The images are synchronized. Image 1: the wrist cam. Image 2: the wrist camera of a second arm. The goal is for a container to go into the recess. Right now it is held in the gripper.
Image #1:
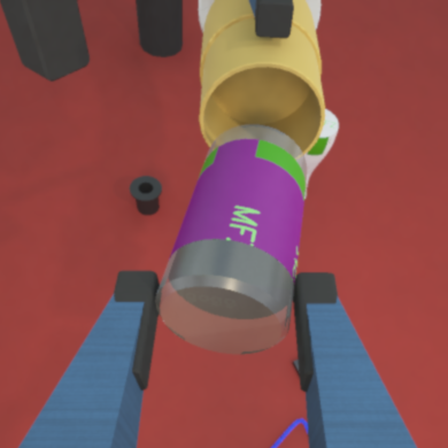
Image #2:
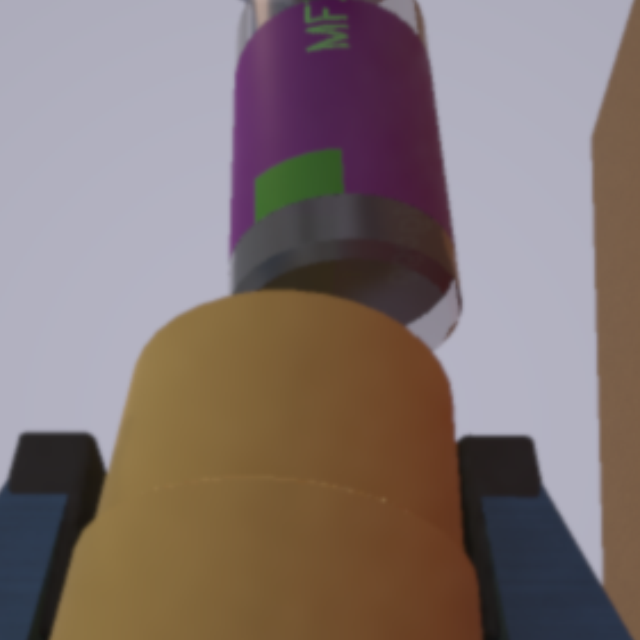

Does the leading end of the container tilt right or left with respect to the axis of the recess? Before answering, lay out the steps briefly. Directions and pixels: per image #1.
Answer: Leading end at x=256, y=167
50 mm back along its center line: x=233, y=269
If it were straight, that would be at x=259, y=279
The difference has a component of 26.1 px left
At about 3.28 px/mm, that's 26.1 / 3.28 = 8.0 mm
Its rear end leans asin(8.0 / 50) = 9° that way, so its leading end points right
Final answer: Right
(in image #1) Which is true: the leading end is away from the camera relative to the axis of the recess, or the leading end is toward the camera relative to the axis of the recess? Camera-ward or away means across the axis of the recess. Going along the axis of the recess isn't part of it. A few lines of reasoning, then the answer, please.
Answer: Image #1: leading end at x=256, y=167, recess at x=262, y=123
Image #2: leading end at x=345, y=327, recess at x=292, y=408
Let g be the gap along the axis, d the offset away from image #1's camera, and s the offset to the right in image #1
s ≈ -2.4 mm
In image #1 it looks 15.2 mm out along the axis: 0.6 g + 0.8 d + 0.01 s = 15.2
In image #2 it looks 13.6 mm out along the axis: 0.77 g - 0.03 d - 0.64 s = 13.6
Solving: g = 15.9 mm, d = 7.1 mm
Final answer: Away
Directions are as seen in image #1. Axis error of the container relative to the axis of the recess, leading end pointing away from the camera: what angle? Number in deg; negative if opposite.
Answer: 6
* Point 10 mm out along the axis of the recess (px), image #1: x=262, y=140
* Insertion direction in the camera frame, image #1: [0.00, -0.84, 0.54]
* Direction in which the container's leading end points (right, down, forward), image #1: [0.17, -0.78, 0.61]
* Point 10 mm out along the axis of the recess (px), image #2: x=296, y=359
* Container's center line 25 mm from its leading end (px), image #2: x=339, y=209
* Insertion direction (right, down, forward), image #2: [-0.06, 0.79, -0.61]
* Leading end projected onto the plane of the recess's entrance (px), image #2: x=341, y=403
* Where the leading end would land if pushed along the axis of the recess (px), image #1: x=256, y=138
